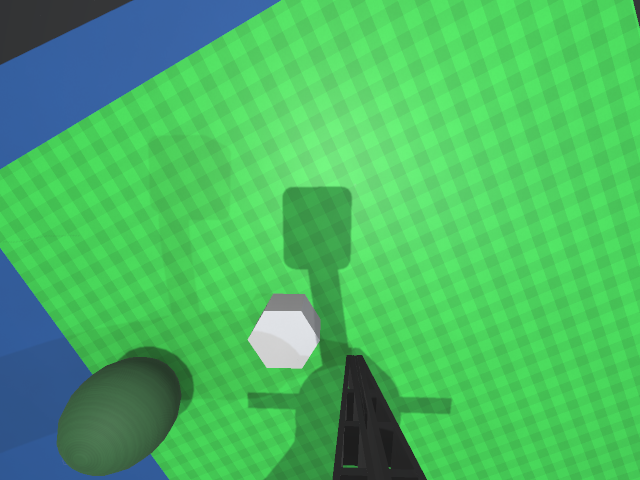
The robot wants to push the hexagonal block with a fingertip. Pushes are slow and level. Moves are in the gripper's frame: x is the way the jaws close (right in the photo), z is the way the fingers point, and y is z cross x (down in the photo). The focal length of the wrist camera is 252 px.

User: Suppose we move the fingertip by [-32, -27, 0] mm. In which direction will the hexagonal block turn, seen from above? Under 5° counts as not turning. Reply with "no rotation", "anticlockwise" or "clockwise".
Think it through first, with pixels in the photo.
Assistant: The push goes from [354, 363] to [298, 319].
In the photo, it goes mostly left.
The center of mass is at [286, 328].
The push's line passes above the center of mass.
Pushing left, above the center of mass, turns it counterclockwise.
Answer: anticlockwise
